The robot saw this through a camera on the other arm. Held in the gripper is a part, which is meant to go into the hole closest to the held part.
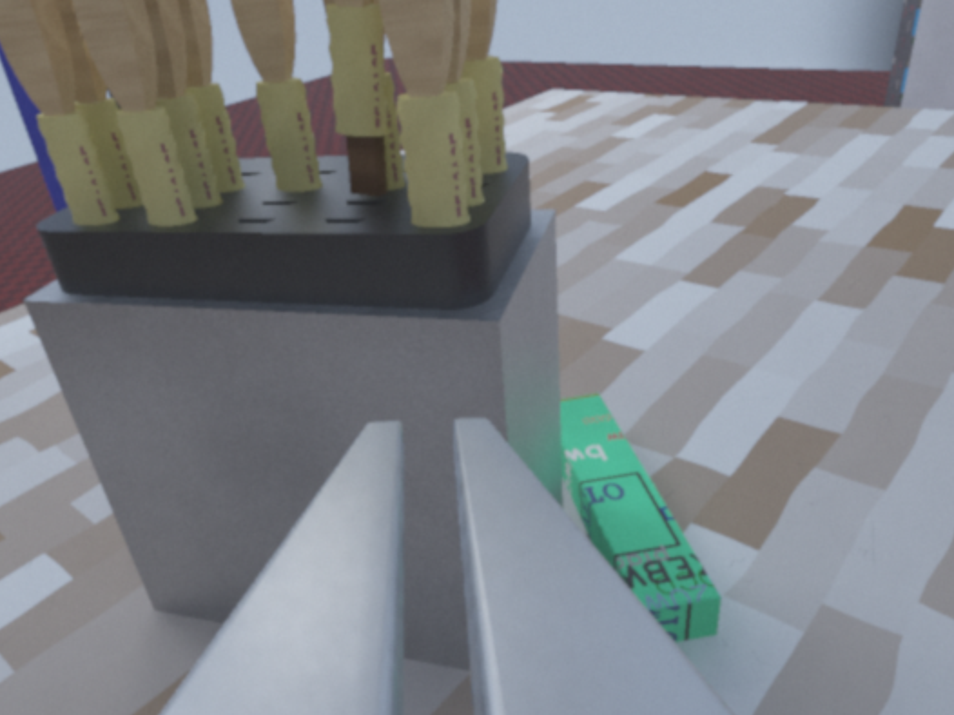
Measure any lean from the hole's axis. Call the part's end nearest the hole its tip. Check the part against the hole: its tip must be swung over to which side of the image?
Right

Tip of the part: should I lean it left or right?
Right.

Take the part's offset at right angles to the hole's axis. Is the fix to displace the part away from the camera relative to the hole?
No

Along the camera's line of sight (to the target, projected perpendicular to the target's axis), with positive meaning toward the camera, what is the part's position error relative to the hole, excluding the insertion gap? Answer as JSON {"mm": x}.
{"mm": -3}

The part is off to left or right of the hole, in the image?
Right

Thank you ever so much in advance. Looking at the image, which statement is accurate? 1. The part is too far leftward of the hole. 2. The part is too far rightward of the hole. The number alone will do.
2
